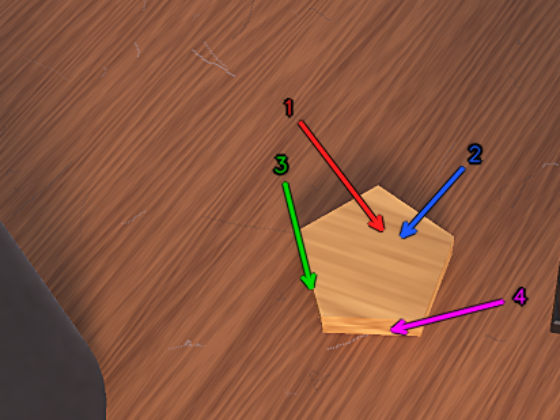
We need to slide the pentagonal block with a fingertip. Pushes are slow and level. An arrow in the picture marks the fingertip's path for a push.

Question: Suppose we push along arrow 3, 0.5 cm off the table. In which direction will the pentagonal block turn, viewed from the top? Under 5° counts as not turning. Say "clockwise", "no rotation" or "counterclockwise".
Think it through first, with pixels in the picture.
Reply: The push goes from [285, 184] to [310, 286].
In the picture, it goes mostly down.
The center of mass is at [374, 265].
The push's line passes left of the center of mass.
Pushing down, left of the center of mass, turns it counterclockwise.
Answer: counterclockwise
